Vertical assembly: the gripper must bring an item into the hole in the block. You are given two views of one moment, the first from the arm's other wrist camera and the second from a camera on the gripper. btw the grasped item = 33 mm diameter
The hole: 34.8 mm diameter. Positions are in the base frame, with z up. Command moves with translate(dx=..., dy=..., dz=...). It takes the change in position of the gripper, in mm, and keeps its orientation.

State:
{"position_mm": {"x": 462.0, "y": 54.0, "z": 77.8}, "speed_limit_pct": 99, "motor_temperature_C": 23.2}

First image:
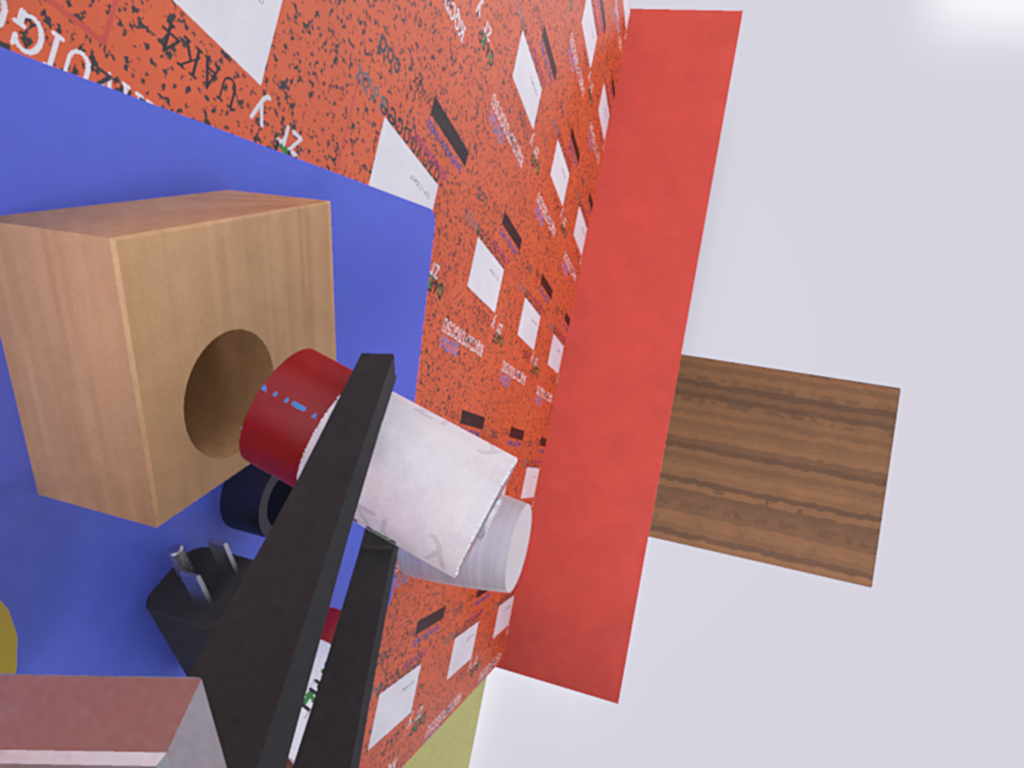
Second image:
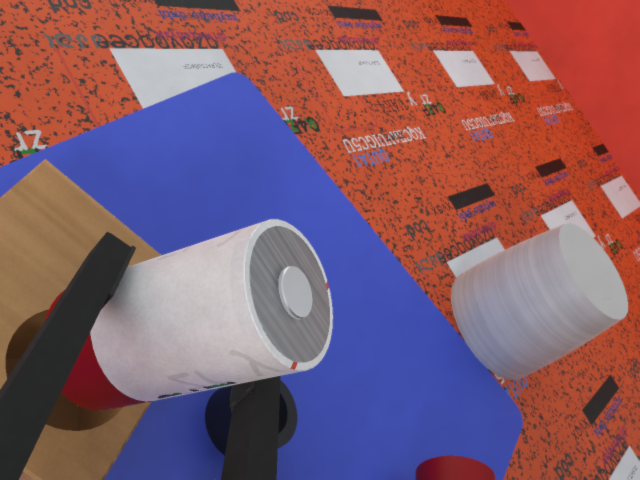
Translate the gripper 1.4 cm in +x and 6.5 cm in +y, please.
translate(dx=14.0, dy=65.0, dz=0.0)
